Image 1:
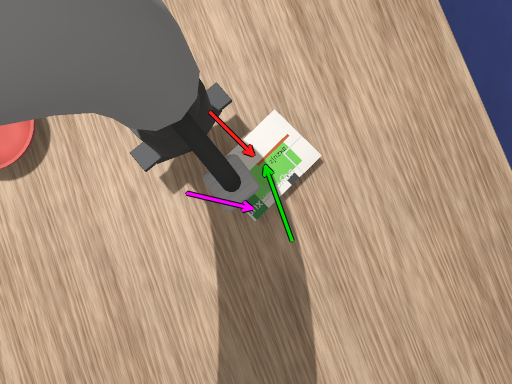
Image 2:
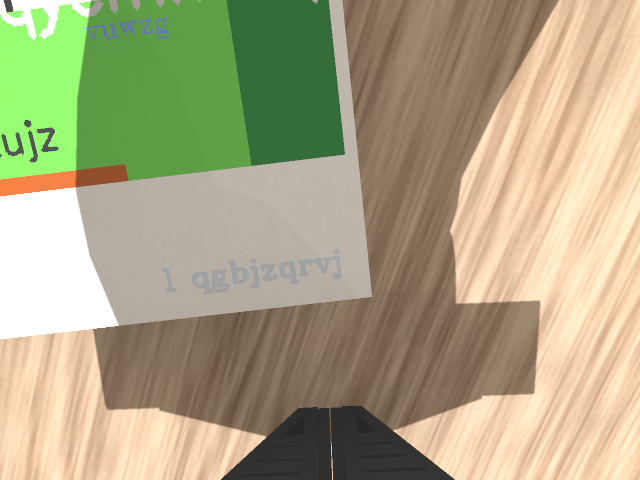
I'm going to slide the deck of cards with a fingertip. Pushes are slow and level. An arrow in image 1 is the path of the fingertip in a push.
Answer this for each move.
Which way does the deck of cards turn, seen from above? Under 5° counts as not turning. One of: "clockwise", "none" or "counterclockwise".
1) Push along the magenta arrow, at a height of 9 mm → counterclockwise
